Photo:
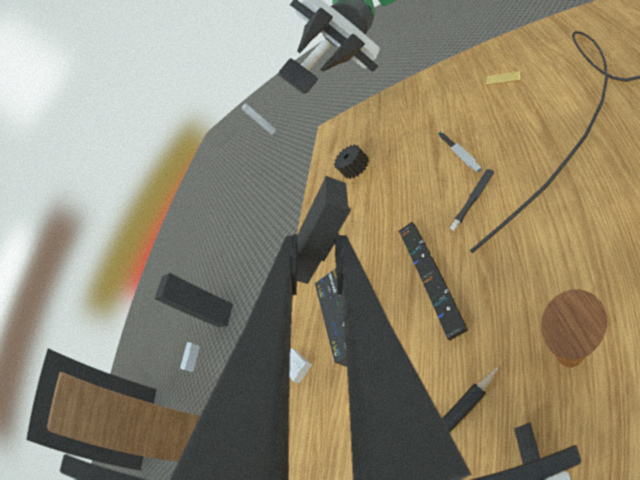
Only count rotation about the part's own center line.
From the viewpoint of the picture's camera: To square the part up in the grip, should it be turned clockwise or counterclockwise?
Counterclockwise

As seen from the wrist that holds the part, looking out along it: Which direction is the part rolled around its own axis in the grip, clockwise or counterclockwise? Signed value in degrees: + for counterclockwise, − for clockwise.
-23

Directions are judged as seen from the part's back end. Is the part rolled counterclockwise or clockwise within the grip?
Clockwise

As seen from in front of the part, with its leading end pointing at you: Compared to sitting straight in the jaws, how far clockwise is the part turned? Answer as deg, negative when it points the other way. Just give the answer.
-23
